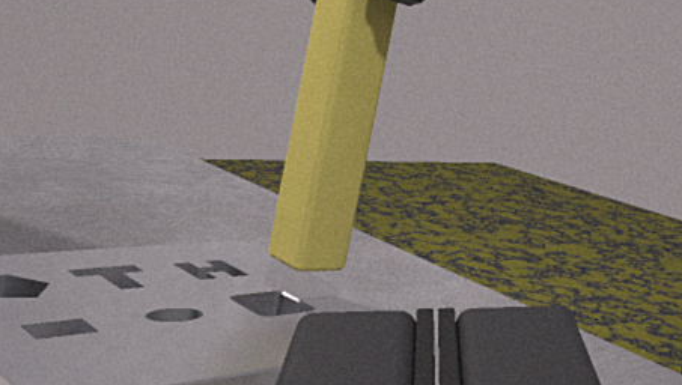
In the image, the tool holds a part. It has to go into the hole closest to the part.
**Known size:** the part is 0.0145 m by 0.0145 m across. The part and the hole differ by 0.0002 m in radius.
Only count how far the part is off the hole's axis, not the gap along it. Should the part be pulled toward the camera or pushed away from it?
pulled
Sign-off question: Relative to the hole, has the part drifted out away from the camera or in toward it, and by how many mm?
Out away from the camera, 5.5 mm
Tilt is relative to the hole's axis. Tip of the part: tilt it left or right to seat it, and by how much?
Right by 3.1°
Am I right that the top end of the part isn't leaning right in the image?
No
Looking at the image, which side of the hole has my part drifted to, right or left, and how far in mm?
Right, 6.5 mm
